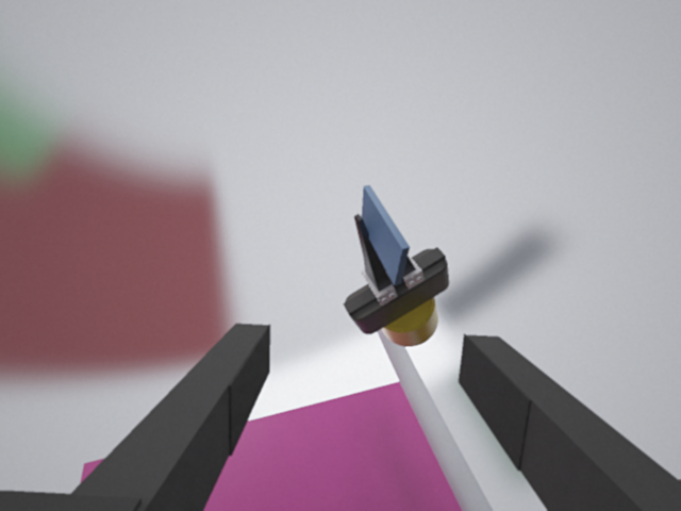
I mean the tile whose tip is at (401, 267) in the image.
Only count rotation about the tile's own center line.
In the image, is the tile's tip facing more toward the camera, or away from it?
Toward
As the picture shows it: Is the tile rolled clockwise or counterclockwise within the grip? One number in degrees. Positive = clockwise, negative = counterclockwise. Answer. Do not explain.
19.9
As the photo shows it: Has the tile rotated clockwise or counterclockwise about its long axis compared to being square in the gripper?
Clockwise
